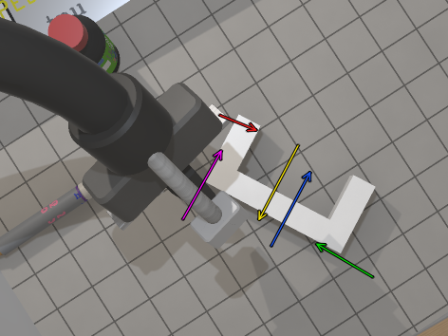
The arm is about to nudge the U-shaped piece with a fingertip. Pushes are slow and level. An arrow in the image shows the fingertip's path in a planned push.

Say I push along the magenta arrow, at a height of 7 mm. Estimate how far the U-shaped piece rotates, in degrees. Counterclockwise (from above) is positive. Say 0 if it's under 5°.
-19
